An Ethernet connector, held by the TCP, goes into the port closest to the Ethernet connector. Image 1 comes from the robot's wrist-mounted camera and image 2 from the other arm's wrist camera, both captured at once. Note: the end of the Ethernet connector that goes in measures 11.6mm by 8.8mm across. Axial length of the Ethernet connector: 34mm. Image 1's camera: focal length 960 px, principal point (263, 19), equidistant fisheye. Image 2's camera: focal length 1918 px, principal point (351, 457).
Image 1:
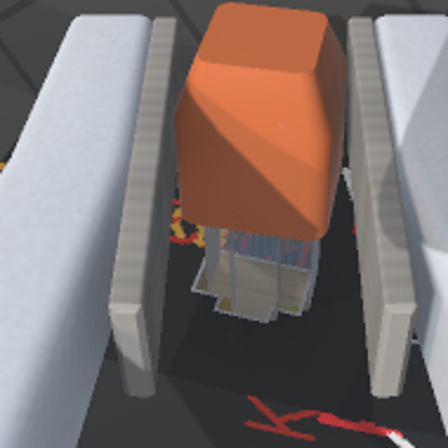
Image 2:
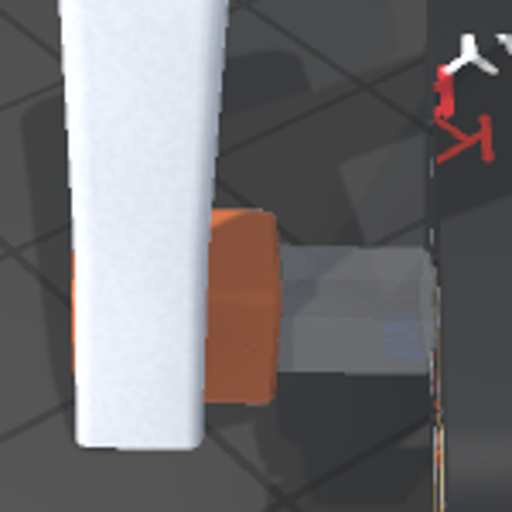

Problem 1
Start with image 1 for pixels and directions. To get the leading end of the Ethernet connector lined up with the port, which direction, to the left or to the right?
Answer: Left
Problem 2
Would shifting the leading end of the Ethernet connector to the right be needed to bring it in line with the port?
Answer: No
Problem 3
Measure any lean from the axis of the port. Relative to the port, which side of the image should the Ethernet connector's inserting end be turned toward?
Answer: Left
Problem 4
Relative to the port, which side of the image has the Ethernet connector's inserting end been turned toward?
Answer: Right
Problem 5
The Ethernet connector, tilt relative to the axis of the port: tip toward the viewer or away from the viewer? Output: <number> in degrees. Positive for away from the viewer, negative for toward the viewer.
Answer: 6
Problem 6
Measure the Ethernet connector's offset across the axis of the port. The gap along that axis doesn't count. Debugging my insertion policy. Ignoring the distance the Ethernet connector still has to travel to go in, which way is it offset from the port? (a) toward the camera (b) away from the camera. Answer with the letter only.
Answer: a
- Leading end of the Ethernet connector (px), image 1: (263, 282)
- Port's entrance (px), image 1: (253, 281)
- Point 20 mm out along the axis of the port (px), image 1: (270, 143)
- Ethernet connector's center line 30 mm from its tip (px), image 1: (263, 74)
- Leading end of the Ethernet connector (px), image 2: (427, 310)
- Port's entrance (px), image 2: (437, 325)
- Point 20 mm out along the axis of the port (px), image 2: (233, 328)
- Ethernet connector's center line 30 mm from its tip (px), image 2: (120, 303)
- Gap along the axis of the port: 0.0009 m
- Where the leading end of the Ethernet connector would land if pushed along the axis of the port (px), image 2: (436, 310)
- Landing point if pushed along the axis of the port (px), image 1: (262, 288)
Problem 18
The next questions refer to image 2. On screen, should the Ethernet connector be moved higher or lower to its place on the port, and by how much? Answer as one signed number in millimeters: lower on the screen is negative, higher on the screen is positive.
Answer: -1.5 mm
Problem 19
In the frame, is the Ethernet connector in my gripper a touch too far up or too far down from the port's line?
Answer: up
